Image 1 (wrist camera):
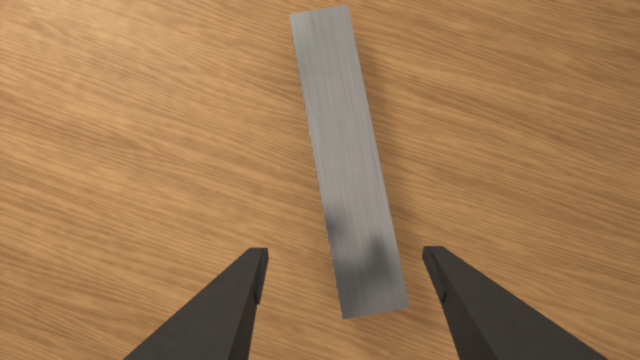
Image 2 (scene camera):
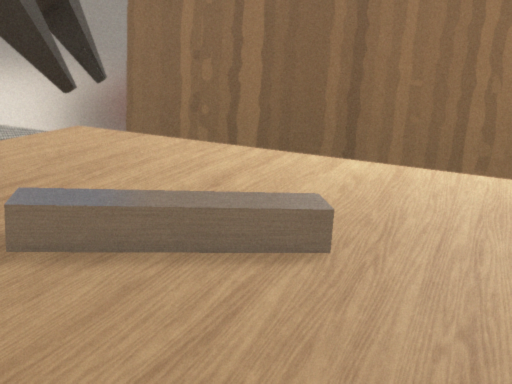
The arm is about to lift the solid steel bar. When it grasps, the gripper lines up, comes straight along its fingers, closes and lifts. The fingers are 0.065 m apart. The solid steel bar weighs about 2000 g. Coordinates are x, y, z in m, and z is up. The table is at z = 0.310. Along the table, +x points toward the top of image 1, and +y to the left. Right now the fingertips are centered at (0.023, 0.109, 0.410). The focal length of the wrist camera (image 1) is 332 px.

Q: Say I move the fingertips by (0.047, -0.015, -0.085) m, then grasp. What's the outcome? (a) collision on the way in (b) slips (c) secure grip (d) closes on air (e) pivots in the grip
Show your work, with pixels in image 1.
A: Open fingertips: (310, 173) and (404, 172)
Their height above the table: 0.015 m
Way in: clear.
The fingers overlap it by 0.021 m from their tips.
Width at the pads: 0.045 m
Once gripped, the pads press on it about 10° from head-on.
Weight: about 2000 g
Center of mass: (343, 156)
That's more twist than the pads can resist.
Answer: e
